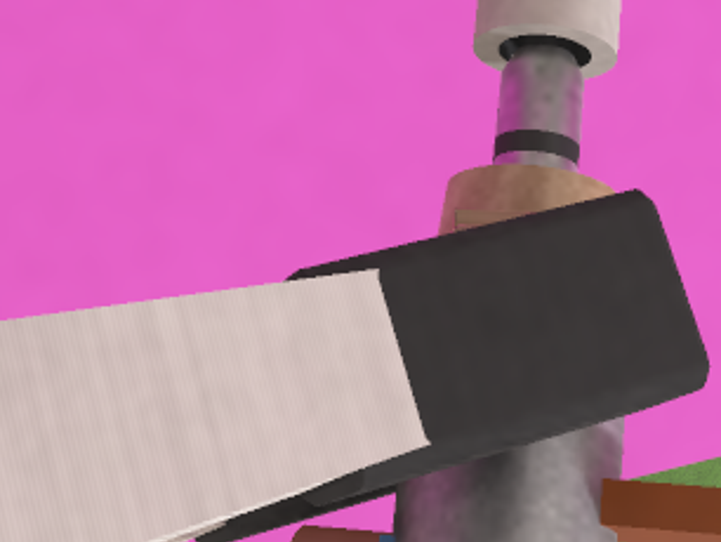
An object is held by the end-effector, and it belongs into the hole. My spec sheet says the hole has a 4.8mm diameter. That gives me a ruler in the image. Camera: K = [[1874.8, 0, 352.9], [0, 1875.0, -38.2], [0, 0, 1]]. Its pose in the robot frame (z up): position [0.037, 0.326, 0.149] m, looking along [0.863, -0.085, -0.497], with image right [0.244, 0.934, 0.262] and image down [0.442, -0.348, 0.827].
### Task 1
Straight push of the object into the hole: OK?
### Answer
Yes. It's lined up and straight, so push it straight in.
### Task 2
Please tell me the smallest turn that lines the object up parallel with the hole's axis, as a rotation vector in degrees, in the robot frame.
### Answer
[0, 0, 0]
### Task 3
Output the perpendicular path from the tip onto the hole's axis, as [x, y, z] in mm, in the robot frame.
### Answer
[0.0, 0.0, 0.0]
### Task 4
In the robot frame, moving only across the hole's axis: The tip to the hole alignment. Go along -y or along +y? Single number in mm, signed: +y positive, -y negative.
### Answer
0.0
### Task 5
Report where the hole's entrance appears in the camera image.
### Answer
(544, 53)
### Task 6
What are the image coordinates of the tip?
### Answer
(544, 56)
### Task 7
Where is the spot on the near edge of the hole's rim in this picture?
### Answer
(546, 34)
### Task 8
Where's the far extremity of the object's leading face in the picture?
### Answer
(543, 67)
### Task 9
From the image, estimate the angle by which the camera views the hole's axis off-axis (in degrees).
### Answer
67.0
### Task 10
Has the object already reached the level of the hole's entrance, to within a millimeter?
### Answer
yes
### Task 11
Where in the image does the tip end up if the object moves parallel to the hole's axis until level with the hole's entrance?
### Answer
(544, 53)
